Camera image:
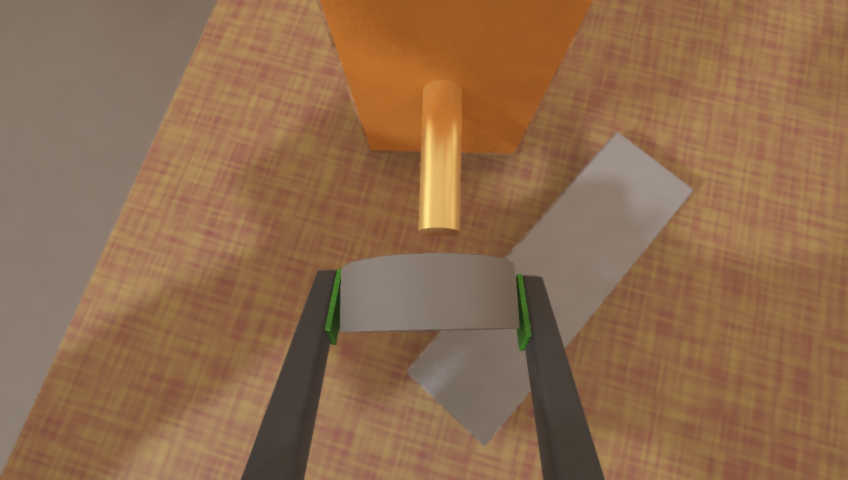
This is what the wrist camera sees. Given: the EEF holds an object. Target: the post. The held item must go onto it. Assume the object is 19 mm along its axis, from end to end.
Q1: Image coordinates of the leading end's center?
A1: [427, 269]

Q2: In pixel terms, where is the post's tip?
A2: [439, 232]

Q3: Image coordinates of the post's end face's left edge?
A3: [418, 231]

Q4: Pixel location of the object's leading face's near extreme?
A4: [426, 252]

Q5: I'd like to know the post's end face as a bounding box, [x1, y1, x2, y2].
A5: [418, 227, 459, 236]

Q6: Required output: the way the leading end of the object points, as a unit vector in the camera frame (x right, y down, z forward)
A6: [-0.02, -0.97, 0.23]

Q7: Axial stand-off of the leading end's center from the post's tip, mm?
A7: 12.1 mm

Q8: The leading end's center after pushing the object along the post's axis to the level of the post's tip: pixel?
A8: [429, 231]

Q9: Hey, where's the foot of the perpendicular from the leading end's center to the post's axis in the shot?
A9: [438, 270]

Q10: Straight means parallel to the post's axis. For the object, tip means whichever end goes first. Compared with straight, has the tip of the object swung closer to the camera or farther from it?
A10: farther

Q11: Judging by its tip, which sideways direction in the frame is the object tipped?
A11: Left

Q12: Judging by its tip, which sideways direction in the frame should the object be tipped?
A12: Right
